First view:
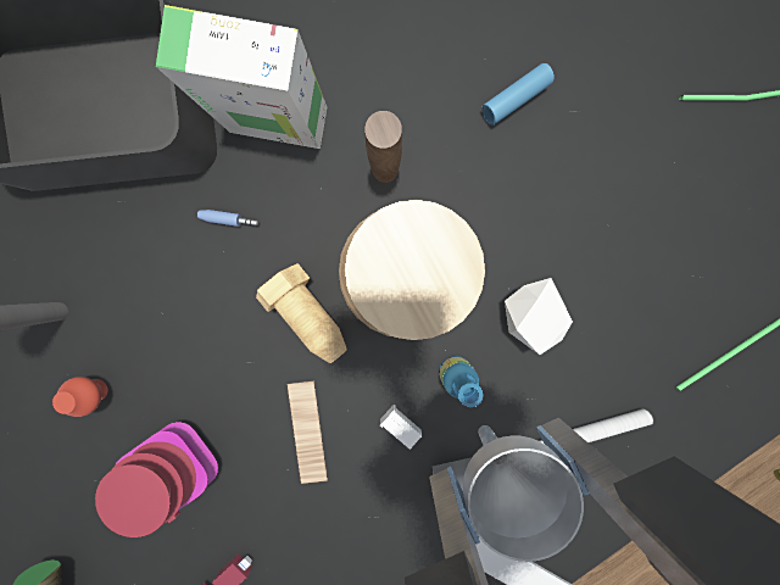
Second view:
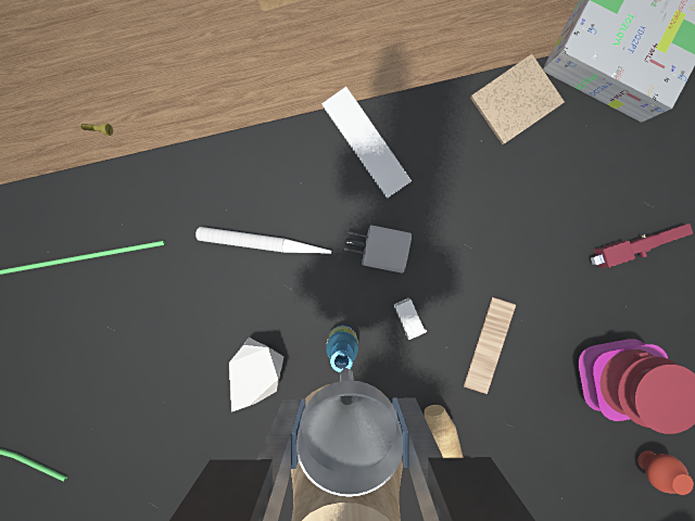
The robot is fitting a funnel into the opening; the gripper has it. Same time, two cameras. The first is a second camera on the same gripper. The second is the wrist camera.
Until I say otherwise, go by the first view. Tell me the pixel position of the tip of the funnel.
(485, 431)
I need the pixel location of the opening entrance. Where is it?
(470, 395)
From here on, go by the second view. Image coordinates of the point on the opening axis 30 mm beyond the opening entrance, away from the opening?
(340, 379)
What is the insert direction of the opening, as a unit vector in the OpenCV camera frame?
[0.00, -0.01, 1.00]
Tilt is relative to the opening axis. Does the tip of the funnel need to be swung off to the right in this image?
Yes.
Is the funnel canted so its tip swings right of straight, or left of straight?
Left
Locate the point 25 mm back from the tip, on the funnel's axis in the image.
(347, 397)
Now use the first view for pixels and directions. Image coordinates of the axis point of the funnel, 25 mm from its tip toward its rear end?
(498, 456)
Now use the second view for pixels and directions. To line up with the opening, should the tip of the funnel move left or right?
left
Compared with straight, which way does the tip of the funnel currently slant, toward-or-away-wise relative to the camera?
Toward the camera
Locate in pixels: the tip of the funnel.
(346, 374)
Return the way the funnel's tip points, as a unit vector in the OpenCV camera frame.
[-0.02, -0.06, 1.00]
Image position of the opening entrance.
(341, 361)
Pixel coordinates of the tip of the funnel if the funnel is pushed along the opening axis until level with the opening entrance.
(346, 353)
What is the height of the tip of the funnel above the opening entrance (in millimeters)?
35.4
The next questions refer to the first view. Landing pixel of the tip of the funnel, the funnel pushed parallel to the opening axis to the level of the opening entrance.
(469, 405)
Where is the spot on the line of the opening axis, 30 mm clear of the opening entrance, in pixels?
(484, 415)
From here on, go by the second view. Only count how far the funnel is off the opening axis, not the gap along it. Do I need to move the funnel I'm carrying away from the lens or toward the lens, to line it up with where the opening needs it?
I need to move it away from the lens.
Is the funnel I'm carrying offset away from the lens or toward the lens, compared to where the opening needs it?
It's offset toward the lens.
